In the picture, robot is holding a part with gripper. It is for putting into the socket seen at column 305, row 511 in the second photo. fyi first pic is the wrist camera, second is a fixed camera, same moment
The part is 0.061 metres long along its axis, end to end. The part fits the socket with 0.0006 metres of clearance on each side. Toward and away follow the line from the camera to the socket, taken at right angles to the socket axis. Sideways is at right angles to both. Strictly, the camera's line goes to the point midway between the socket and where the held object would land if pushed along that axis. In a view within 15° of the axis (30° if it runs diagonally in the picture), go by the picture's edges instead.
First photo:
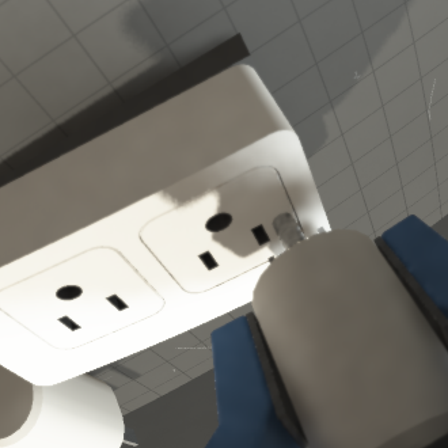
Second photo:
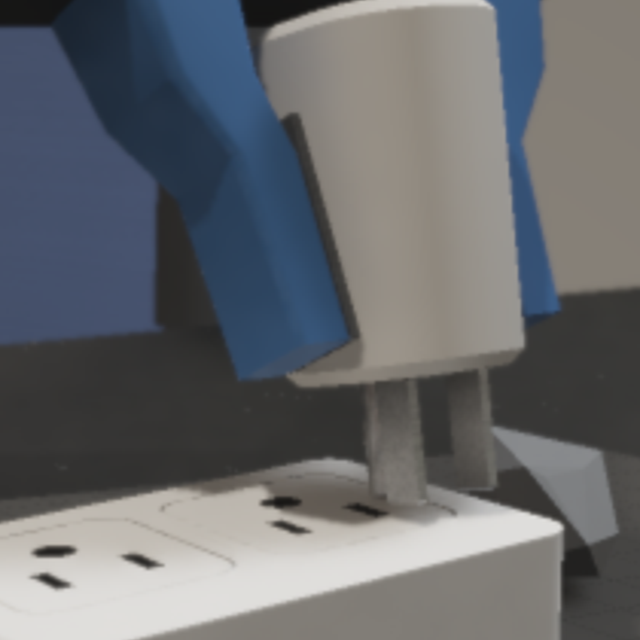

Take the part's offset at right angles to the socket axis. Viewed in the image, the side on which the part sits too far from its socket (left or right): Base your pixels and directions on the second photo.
Right

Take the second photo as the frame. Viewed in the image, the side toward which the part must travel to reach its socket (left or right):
Left

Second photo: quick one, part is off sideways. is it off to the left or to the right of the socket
to the right

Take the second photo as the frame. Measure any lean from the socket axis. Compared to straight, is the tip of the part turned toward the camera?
Yes

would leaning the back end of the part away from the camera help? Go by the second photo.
no

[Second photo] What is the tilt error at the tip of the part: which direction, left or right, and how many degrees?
Right, 5°
